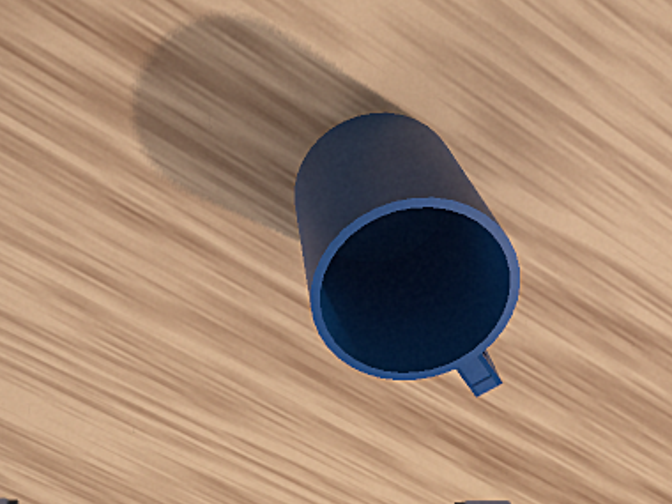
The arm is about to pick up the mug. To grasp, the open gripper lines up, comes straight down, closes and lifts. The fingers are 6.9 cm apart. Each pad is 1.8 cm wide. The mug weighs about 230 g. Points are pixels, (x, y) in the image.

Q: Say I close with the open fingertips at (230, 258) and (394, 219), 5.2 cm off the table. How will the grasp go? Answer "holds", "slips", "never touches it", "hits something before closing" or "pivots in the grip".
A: holds
